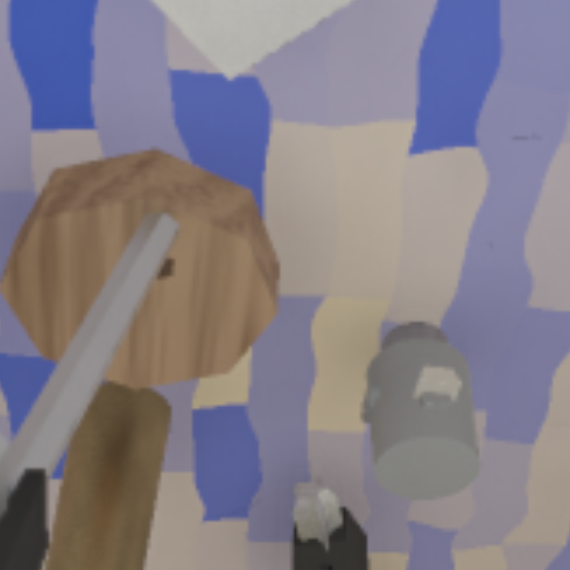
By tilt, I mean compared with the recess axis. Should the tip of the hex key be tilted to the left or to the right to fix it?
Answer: The tip should be tilted to the left.

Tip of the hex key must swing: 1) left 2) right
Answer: 1

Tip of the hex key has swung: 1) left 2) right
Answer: 2

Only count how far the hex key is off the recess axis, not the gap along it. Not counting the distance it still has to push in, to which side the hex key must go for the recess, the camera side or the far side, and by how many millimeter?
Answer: To the far side, 12 mm.

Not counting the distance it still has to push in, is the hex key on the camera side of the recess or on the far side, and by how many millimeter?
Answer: On the camera side, 12 mm.

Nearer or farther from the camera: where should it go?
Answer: farther
